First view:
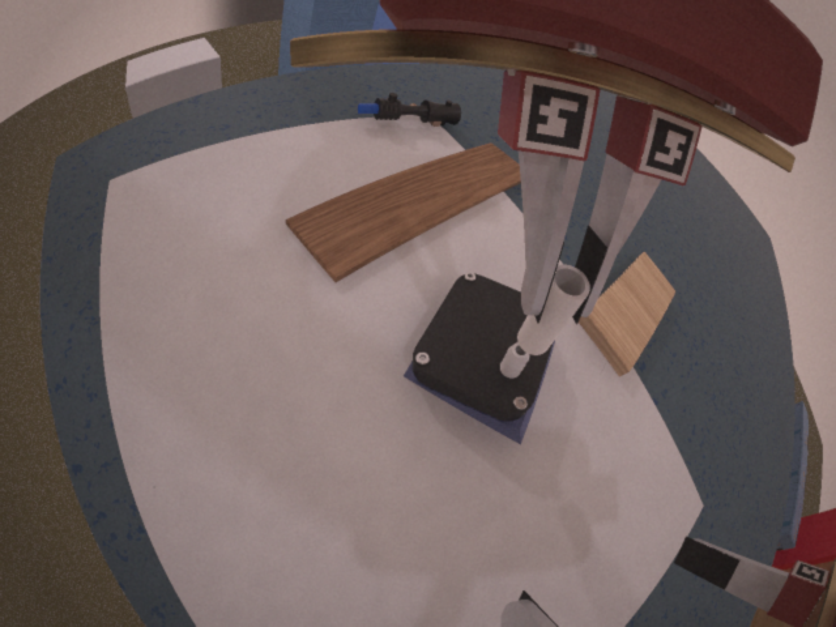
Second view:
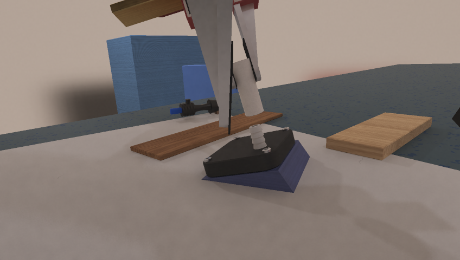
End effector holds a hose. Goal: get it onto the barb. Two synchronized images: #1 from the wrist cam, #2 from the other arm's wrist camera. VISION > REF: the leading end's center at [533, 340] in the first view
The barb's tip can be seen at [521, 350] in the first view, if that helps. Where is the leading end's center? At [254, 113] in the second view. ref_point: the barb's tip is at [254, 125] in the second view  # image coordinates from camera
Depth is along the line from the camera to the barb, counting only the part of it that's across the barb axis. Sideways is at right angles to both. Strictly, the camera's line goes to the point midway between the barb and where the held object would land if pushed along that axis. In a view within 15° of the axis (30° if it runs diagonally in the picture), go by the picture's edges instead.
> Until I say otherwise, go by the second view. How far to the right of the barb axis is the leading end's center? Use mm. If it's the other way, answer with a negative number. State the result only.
2.2
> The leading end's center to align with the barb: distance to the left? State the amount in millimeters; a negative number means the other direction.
2.2
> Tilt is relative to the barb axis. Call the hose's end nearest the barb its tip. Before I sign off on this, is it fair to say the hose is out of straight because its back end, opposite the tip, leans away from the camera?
No
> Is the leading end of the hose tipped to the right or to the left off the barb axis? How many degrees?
1 deg right
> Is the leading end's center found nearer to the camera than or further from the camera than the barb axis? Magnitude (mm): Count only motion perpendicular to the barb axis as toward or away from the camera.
0.2 mm nearer
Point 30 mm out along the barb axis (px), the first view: [548, 300]
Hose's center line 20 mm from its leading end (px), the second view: [246, 83]
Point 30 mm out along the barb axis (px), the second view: [242, 81]
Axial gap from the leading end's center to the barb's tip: 7.9 mm
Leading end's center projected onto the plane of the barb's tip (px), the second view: [257, 125]
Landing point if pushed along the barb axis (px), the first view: [526, 351]
